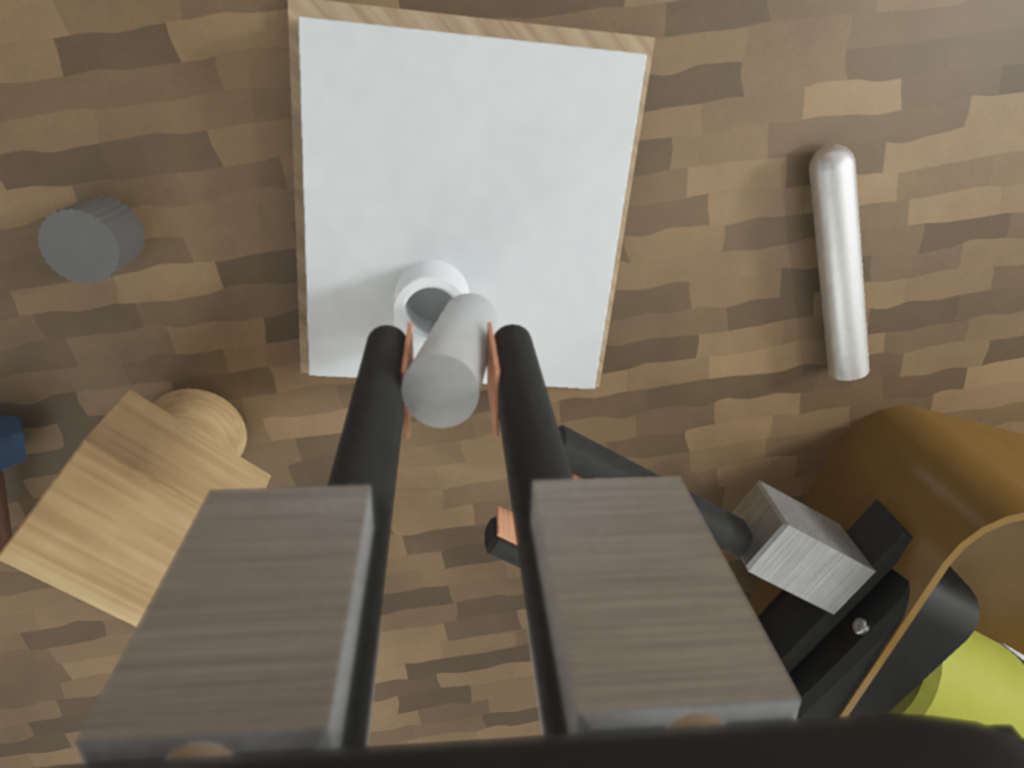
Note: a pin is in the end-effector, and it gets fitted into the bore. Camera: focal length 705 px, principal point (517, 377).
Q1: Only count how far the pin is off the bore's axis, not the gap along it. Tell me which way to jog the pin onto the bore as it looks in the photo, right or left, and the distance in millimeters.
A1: Left, 9.8 millimeters

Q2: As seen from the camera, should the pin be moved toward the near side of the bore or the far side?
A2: far

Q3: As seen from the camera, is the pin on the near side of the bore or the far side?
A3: near

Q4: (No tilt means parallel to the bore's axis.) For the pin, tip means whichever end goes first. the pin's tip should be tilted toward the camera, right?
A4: yes

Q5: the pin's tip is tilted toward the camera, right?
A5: no

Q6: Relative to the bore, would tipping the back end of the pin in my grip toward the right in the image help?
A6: Yes

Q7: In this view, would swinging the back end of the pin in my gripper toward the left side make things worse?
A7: Yes

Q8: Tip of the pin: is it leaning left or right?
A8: Right.
